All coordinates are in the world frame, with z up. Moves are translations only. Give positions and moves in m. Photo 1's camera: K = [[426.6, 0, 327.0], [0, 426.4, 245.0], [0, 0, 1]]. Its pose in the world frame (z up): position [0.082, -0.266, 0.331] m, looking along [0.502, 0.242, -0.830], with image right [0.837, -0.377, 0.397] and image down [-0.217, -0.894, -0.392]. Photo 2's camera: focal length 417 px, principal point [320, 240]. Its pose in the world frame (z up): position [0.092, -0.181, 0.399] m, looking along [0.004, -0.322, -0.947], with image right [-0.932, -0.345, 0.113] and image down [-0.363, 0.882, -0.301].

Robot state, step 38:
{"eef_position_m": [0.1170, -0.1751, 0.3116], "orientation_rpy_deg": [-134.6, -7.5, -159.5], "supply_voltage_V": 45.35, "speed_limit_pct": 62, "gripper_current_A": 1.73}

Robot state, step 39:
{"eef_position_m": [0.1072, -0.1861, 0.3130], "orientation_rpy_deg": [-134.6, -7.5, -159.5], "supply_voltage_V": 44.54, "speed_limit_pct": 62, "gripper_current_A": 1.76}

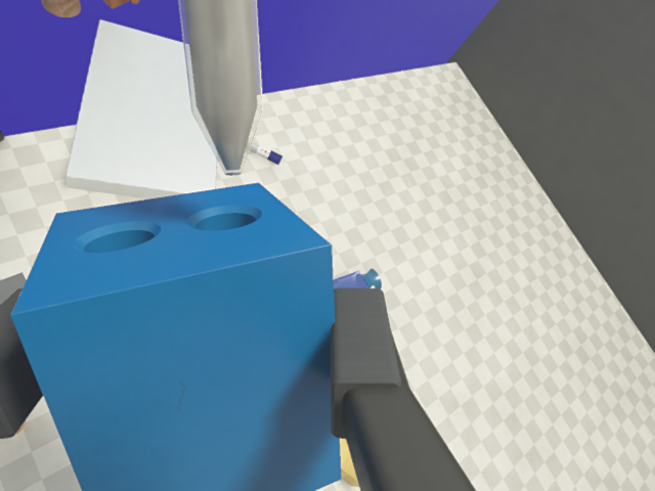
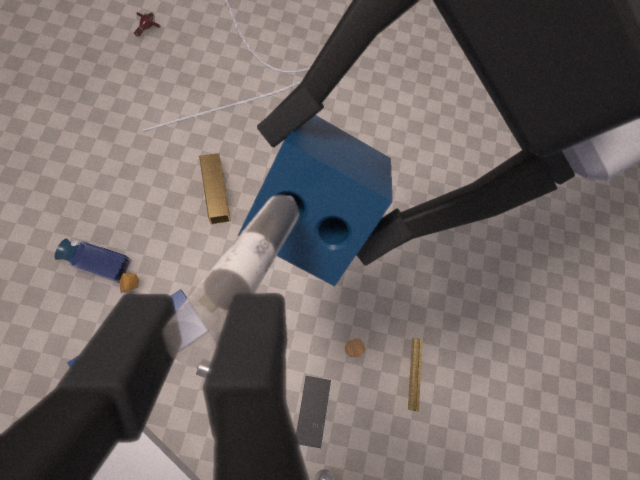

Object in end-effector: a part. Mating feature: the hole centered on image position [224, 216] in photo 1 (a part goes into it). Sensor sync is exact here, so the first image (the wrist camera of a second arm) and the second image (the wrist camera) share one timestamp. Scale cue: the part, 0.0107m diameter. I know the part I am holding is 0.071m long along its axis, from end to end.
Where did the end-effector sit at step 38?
[0.1170, -0.1751, 0.3116]
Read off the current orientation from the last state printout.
[-134.6, -7.5, -159.5]
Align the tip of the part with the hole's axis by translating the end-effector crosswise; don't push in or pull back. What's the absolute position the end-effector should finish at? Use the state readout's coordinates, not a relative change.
[0.1074, -0.1807, 0.3072]
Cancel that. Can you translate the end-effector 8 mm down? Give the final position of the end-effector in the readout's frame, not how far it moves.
[0.1072, -0.1861, 0.3050]
